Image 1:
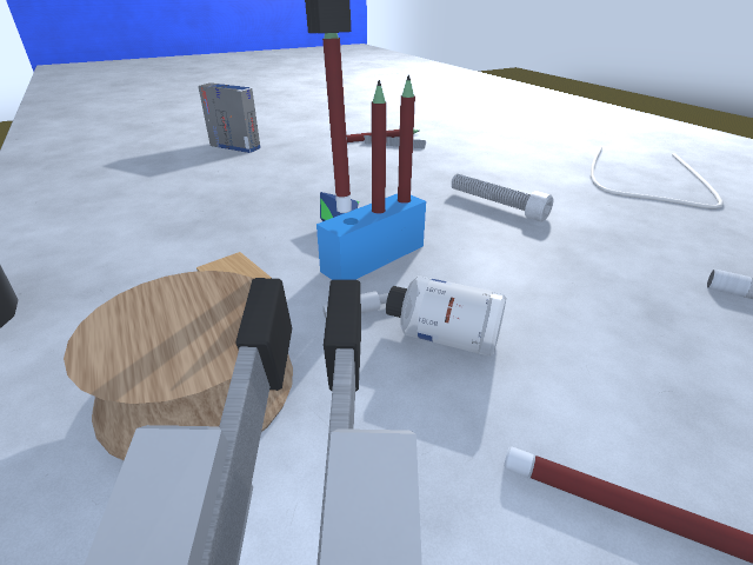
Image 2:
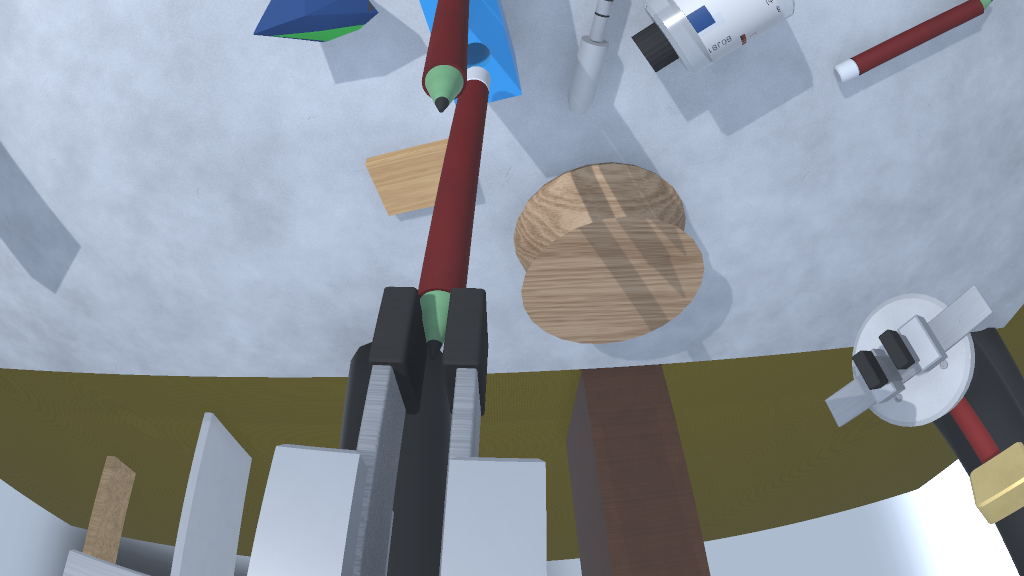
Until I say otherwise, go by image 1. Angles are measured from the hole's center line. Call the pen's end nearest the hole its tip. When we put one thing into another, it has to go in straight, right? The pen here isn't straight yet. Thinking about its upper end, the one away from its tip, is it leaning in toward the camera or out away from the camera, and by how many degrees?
Out away from the camera, 4 degrees.
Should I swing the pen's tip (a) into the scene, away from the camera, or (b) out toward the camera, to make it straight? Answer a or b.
a
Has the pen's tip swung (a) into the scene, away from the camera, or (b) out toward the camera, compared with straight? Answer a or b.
b
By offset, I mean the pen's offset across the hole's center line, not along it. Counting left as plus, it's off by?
4 mm
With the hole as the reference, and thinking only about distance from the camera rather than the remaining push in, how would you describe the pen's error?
Closer to the camera than the target
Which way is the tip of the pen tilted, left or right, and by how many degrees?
Right, 2 degrees
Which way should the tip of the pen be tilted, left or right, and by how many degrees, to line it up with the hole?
Left, 2 degrees
